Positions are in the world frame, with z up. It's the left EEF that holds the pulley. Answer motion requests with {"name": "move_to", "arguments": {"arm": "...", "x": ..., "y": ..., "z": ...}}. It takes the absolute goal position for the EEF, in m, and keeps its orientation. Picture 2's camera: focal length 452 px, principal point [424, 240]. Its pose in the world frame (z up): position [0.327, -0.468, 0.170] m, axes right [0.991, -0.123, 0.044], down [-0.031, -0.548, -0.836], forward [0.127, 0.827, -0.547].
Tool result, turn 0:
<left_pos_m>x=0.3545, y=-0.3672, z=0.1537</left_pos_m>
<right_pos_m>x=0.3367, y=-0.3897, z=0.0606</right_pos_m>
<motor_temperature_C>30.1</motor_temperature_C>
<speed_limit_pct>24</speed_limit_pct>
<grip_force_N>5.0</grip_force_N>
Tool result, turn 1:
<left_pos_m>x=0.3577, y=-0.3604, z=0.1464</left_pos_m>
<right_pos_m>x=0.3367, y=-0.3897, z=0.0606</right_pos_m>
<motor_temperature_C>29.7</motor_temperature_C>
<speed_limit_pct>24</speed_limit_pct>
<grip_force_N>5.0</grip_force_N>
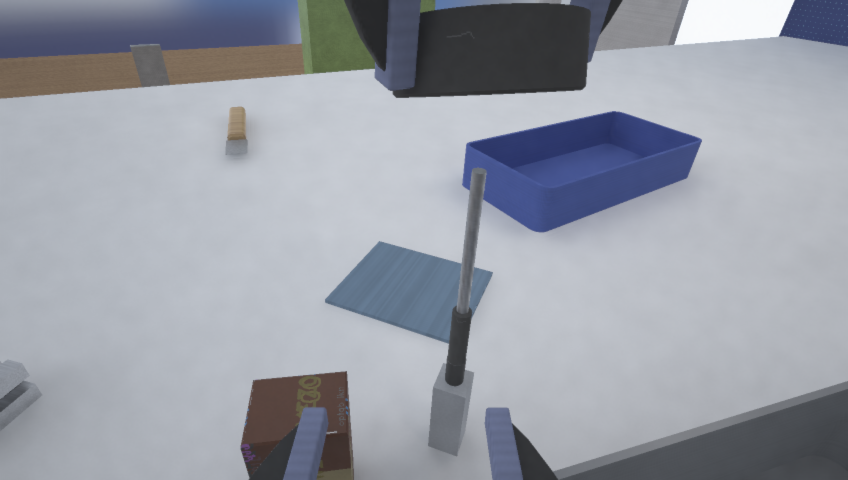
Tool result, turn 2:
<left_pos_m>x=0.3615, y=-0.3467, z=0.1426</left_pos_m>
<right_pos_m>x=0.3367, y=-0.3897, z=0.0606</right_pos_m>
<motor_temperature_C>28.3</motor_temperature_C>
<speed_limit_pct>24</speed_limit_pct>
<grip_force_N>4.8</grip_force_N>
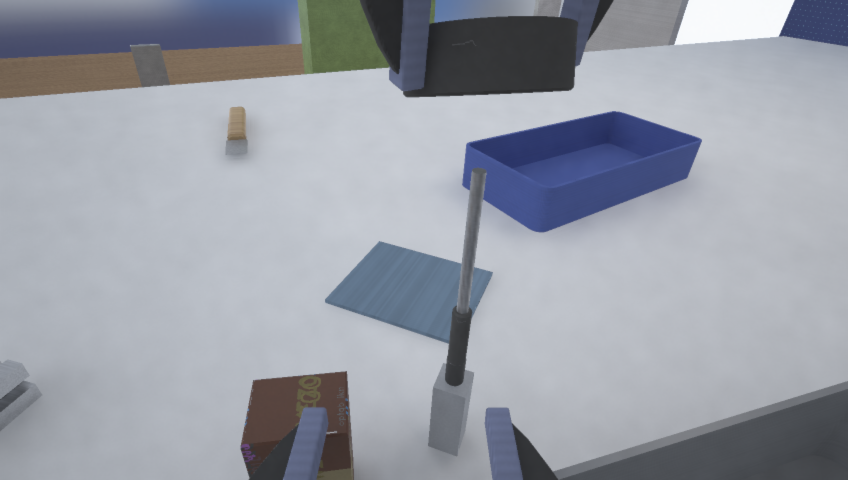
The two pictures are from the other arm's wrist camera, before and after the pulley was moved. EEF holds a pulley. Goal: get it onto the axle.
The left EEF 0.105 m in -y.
{"name": "move_to", "arguments": {"arm": "left", "x": 0.3615, "y": -0.4517, "z": 0.1426}}
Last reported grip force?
4.8 N
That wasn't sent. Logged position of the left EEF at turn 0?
x=0.3545, y=-0.3672, z=0.1537
